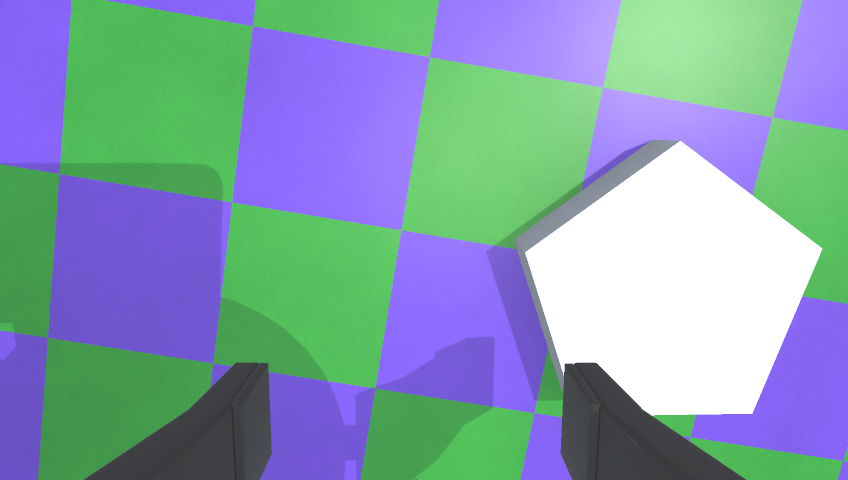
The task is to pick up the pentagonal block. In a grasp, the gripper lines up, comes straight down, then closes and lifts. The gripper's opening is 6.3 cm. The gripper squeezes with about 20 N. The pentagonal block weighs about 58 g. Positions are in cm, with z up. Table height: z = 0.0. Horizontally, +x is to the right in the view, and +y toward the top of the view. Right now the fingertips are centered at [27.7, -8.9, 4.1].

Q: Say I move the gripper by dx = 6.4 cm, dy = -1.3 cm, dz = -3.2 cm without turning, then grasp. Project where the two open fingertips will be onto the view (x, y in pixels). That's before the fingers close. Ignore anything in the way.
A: [535, 402] and [766, 402]

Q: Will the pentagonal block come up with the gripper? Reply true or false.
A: true
